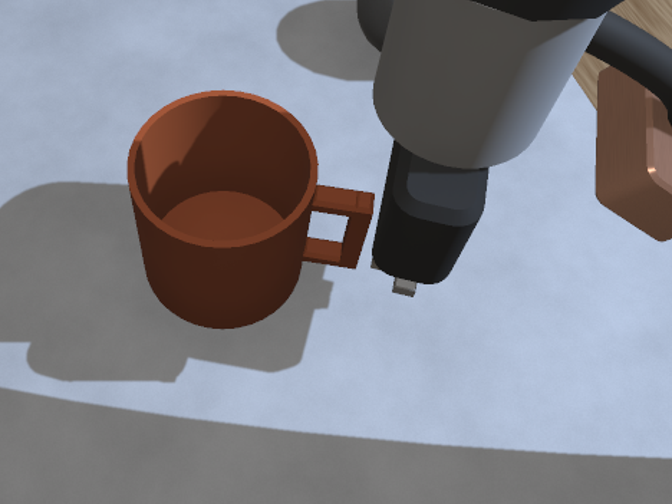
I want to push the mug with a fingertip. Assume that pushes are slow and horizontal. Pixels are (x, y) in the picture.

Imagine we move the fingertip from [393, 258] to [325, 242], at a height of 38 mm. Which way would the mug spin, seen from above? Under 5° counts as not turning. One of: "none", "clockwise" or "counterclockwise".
none

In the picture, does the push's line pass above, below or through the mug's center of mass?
Through it

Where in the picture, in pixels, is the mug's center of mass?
[233, 223]

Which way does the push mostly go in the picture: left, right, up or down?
left
